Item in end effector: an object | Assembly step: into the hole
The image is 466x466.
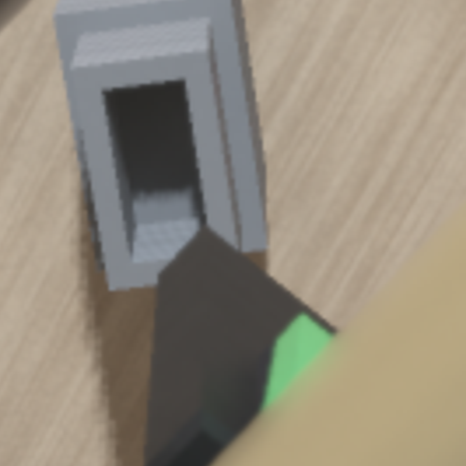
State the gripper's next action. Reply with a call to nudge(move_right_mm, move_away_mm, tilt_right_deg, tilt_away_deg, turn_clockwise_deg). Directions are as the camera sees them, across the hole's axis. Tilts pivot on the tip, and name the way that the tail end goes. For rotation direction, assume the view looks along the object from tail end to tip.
nudge(-7.8, 1.0, -1, 0, 41)

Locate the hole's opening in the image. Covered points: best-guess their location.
x=157, y=172

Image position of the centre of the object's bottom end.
x=255, y=304

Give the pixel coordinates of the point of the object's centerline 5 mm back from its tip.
x=256, y=335

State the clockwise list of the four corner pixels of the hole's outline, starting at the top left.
x=101, y=89, x=184, y=78, x=212, y=253, x=130, y=263

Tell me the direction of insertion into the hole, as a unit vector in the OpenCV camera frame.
[0.00, -0.29, 0.96]

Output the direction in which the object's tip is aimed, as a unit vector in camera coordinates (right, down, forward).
[-0.01, -0.29, 0.96]

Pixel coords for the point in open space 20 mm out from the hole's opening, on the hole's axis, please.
x=145, y=269

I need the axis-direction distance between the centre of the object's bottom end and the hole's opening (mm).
27.3 mm

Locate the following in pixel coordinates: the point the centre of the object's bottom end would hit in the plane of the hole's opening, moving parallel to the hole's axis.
x=254, y=166

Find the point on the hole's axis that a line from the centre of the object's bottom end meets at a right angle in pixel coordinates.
x=140, y=311

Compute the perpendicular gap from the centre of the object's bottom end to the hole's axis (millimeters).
7.9 mm
